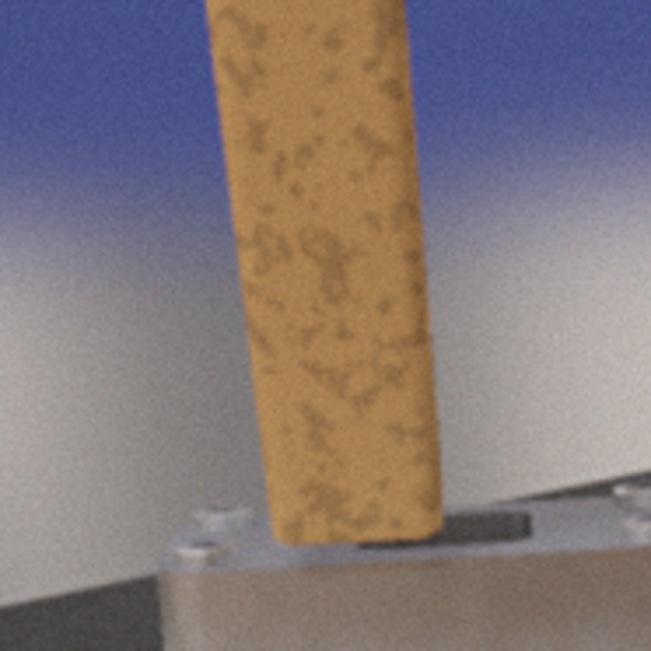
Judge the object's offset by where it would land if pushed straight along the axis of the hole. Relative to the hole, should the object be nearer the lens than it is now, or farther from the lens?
Farther

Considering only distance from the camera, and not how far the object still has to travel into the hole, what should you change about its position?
Move it farther from the camera

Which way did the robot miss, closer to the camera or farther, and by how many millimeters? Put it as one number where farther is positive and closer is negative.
-11 mm

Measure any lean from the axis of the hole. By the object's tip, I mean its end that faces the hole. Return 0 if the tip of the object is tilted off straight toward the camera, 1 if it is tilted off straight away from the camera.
1

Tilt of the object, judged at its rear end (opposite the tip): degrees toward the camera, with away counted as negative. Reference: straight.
21°

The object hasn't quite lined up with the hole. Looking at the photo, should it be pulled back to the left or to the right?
It should be pulled back to the right.

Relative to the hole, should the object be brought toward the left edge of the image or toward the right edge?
It should be brought toward the right edge.
